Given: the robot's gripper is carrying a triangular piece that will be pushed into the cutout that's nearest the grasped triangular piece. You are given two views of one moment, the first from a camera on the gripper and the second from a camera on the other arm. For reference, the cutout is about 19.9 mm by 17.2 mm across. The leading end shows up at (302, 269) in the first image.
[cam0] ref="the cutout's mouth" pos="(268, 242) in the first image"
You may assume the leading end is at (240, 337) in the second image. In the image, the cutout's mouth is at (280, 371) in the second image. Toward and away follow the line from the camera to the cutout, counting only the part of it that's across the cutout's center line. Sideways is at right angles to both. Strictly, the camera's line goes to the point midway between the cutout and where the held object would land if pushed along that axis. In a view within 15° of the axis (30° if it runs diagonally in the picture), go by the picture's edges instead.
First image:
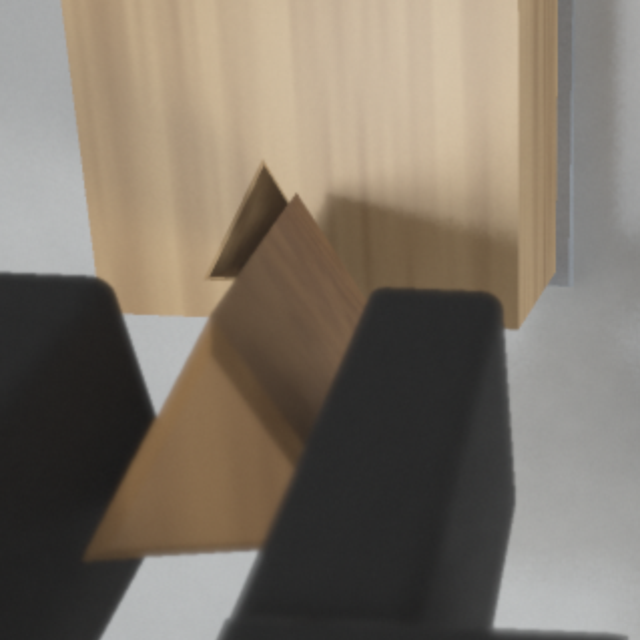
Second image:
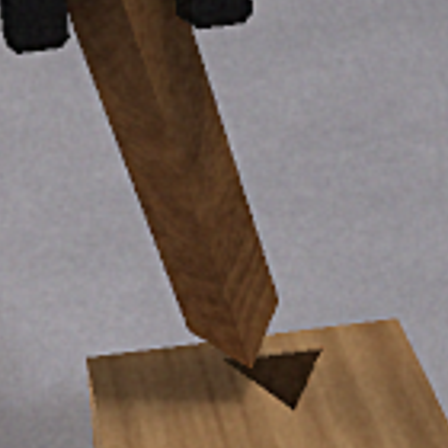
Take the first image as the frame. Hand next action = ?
Swing the triangular piece's tail end 5.6° up in the image and 13.7° away from the camera, pivoting on its leading end. Move the triangular piece 5 mm up in the image and 6 mm away from the camera. Then slide it straight in.
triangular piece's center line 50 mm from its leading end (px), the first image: (275, 342)
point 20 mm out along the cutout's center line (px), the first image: (217, 261)
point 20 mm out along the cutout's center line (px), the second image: (282, 294)
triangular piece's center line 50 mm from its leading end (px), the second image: (172, 141)
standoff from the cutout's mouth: 8 mm
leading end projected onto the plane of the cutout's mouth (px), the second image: (240, 368)
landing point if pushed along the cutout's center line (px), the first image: (319, 261)

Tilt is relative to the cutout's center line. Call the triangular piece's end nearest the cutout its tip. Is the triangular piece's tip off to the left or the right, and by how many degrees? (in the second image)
The right, 14.3°
